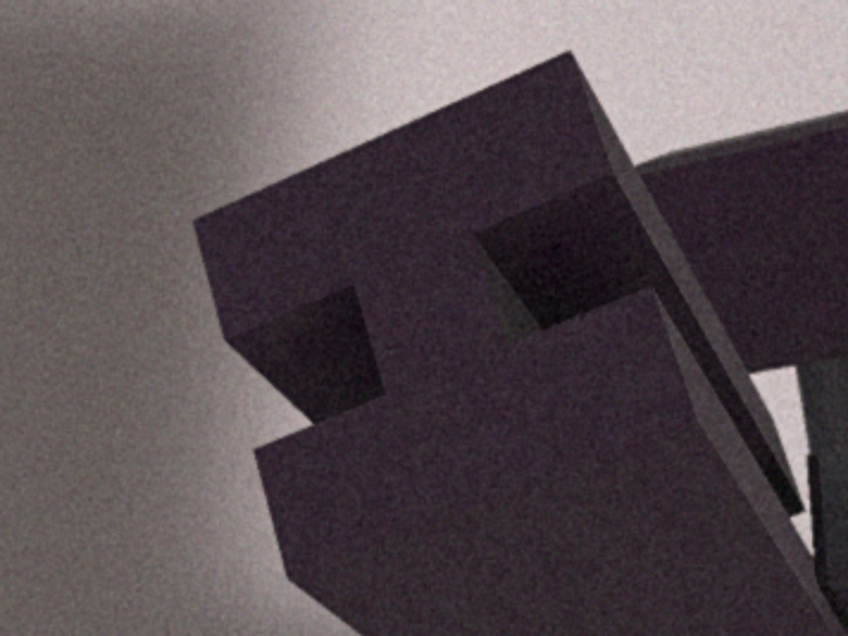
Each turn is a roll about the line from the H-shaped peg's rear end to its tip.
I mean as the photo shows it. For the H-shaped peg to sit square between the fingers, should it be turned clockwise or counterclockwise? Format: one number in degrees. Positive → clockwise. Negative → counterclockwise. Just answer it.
14
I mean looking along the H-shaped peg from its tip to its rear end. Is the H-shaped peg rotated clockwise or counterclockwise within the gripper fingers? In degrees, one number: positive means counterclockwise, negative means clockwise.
14
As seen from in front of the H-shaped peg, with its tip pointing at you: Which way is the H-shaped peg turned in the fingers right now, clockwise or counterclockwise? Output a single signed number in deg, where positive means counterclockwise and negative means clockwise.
14
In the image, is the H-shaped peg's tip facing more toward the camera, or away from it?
Toward
